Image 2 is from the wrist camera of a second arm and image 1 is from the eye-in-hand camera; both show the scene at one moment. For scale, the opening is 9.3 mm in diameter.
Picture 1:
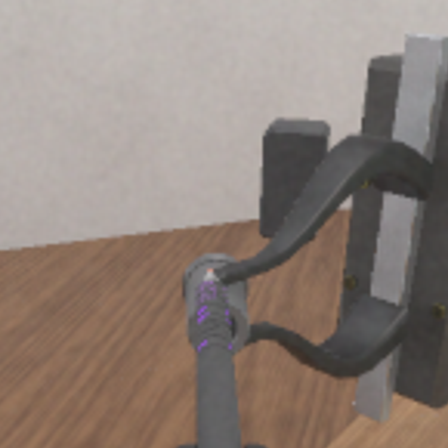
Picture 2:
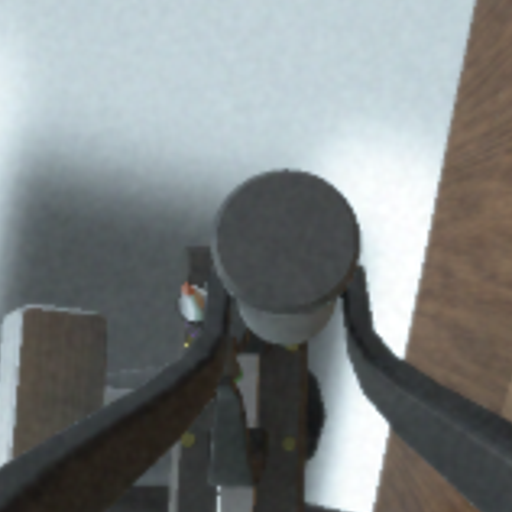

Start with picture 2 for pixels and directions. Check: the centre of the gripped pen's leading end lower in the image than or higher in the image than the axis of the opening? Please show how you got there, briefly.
Leading end at (186, 284), opening at (286, 296)
Gap along the axis ≈ 2.0 mm
Pushed straight in, it lands at (184, 281)
Its miss has a component of 14.6 px toward the top of the picture
Scale that way ≈ 6.1 px/mm
Offset = 14.6 / 6.1 = 2.4 mm
Answer: Higher
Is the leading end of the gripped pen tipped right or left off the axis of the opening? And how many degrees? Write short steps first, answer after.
Leading end at (186, 284)
50 mm back along its center line: (212, 337)
If it were straight, that would be at (212, 337)
The difference has a component of 0.0 px right
At about 4.62 px/mm, that's 0.0 / 4.62 = 0.0 mm
Its tail end leans asin(0.0 / 50) = 0° that way
Answer: 0 deg
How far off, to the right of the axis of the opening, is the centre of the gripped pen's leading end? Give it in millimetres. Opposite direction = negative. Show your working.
Leading end at (186, 284), opening at (286, 296)
Gap along the axis ≈ 2.0 mm
Pushed straight in, it lands at (184, 281)
Its miss has a component of 102.2 px left
Scale that way ≈ 6.26 px/mm
Offset = 102.2 / 6.26 = 16.3 mm
Answer: -16.3
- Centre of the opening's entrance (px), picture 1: (218, 330)
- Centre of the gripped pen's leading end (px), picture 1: (210, 269)
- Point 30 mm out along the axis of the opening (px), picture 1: (221, 384)
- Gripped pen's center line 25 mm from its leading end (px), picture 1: (212, 309)
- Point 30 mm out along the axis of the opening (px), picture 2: (287, 329)
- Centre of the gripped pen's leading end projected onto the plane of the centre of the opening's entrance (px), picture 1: (210, 267)
